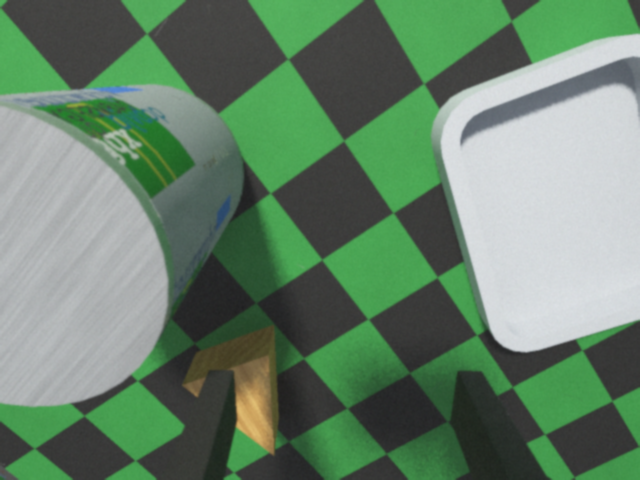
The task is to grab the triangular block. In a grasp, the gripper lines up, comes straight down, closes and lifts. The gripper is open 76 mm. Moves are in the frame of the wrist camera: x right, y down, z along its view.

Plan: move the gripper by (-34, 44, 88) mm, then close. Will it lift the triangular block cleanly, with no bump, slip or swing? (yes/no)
yes

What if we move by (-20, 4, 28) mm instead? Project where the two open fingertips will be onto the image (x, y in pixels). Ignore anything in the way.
(200, 382) and (385, 383)

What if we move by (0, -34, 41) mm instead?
(253, 286) and (425, 287)

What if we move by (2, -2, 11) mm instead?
(246, 379) and (448, 380)

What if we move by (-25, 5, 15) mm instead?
(179, 393) and (376, 394)

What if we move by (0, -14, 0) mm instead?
(236, 357) and (453, 358)

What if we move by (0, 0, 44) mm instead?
(255, 361) and (425, 362)

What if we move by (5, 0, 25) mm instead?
(259, 374) and (447, 375)
